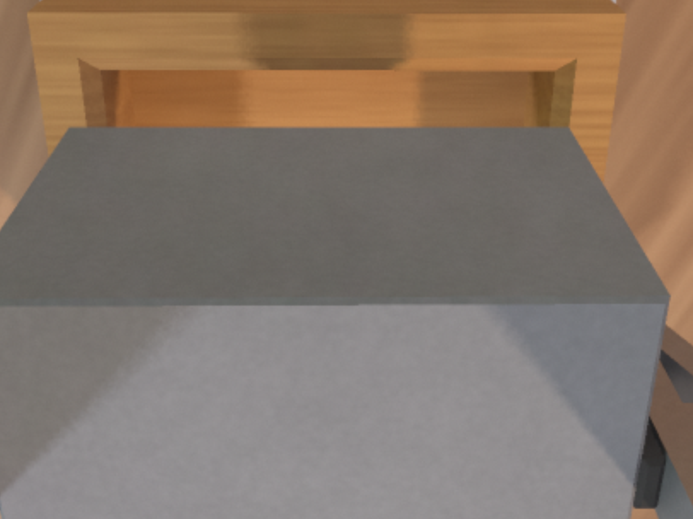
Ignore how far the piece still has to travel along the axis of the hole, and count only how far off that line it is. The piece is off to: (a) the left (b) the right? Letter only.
a
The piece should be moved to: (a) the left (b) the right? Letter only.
b
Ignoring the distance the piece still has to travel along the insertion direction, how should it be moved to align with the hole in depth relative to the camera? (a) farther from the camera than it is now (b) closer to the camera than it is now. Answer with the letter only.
a
